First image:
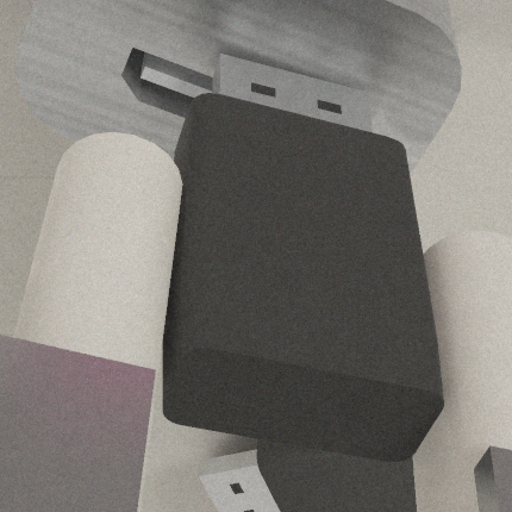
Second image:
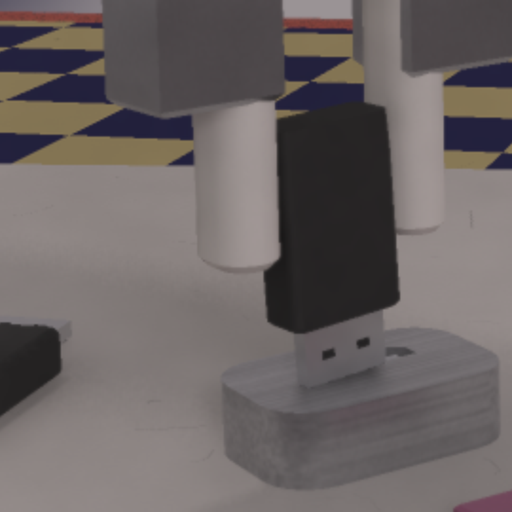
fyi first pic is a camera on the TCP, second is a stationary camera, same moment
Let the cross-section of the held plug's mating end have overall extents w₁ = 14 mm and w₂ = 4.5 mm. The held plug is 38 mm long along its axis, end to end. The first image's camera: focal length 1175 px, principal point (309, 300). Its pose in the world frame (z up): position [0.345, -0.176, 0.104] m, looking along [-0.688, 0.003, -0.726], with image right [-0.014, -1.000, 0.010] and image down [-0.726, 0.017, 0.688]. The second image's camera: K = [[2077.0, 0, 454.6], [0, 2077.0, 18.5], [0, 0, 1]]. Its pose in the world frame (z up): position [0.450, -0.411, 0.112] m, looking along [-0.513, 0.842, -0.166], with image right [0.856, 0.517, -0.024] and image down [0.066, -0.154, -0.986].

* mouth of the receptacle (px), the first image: (199, 98)
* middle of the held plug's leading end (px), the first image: (287, 91)
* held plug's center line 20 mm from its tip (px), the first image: (294, 234)
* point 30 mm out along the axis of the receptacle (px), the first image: (175, 324)
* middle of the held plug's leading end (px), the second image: (338, 372)
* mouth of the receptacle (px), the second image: (365, 358)
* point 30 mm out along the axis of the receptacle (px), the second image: (359, 161)
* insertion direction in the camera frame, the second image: [0.02, 0.99, 0.17]
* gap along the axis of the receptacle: 0.4 mm
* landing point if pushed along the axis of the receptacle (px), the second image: (338, 375)
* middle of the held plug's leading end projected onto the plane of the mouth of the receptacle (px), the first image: (287, 88)
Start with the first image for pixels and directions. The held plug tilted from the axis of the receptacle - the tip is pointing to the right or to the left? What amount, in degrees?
2.0° left
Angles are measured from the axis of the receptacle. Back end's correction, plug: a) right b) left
b
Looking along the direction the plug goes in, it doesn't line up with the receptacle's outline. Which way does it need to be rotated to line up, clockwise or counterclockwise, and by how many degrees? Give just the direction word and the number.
clockwise 5.9
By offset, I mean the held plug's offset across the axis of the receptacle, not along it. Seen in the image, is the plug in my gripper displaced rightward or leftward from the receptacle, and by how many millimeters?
Rightward, 8.1 mm
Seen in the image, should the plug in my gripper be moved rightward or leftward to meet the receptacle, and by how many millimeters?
Leftward, 8.1 mm
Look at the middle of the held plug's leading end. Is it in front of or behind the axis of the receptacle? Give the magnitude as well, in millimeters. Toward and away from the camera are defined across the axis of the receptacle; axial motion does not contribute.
1.7 mm in front
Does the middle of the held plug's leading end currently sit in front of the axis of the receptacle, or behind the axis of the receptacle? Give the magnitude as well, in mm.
1.7 mm in front
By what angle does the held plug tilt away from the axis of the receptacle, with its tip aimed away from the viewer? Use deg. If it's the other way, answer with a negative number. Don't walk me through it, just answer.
-0.9
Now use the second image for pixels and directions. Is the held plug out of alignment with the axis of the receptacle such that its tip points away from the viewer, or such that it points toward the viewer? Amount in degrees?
1.0° away
